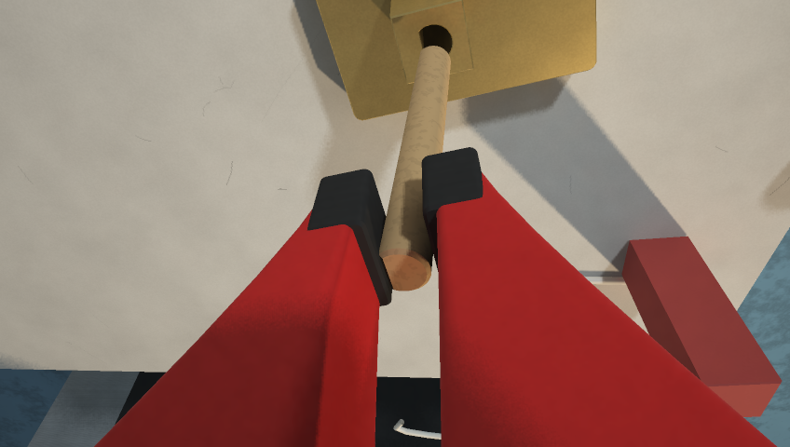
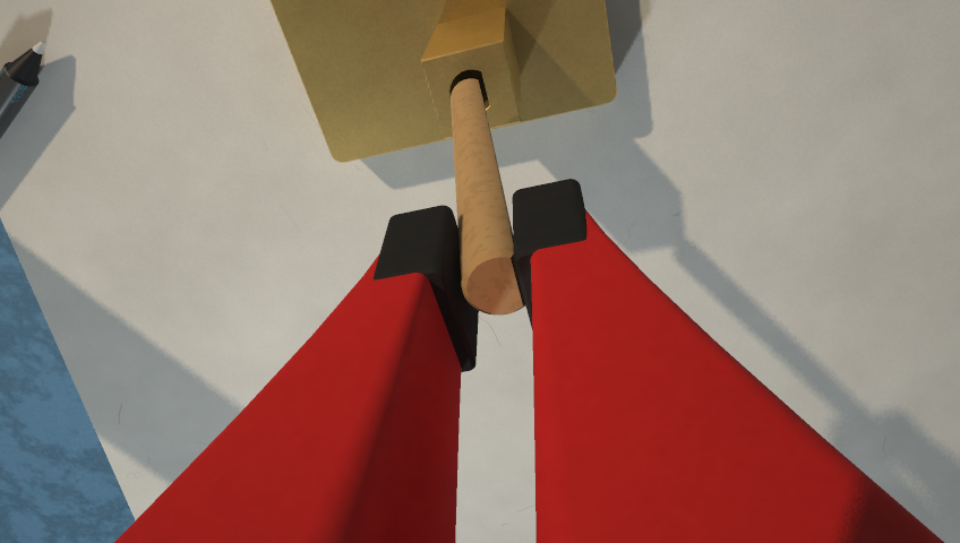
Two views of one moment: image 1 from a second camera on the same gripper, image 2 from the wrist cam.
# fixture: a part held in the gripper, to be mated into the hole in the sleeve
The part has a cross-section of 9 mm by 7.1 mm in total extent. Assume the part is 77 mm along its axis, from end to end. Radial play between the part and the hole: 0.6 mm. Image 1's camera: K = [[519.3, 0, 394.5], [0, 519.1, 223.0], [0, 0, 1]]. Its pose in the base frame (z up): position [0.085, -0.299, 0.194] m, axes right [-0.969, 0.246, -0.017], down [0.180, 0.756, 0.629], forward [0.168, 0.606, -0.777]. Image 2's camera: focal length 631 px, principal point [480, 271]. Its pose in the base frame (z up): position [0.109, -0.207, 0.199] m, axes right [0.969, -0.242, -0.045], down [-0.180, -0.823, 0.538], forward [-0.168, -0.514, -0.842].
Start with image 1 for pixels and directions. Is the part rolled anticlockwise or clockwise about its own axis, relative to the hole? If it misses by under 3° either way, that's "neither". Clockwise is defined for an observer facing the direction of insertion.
neither
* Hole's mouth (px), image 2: [472, 92]
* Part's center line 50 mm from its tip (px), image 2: [485, 191]

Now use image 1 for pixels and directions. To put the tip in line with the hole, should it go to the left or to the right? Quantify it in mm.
Right, 0.5 mm
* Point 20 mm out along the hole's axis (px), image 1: [436, 73]
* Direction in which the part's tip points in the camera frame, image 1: [0.12, -0.64, 0.76]
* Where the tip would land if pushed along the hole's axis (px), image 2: [473, 86]
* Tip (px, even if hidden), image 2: [470, 98]
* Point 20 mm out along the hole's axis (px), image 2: [466, 121]

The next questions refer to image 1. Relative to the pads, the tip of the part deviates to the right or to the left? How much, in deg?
Right, 6°
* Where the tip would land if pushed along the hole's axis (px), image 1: [432, 48]
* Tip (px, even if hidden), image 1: [433, 61]

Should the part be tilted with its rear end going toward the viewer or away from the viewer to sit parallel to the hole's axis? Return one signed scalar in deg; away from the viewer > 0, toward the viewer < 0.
-1
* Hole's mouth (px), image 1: [433, 44]

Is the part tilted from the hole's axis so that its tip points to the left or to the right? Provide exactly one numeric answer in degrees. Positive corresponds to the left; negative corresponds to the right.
-6
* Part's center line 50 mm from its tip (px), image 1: [416, 171]

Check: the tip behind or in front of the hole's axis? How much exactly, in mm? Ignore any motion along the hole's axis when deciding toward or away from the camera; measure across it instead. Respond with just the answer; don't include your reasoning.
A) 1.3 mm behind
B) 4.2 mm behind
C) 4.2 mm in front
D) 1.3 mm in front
A

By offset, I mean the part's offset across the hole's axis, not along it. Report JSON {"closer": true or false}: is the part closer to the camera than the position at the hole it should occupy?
{"closer": false}

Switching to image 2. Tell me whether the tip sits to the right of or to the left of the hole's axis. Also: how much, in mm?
0.0 mm
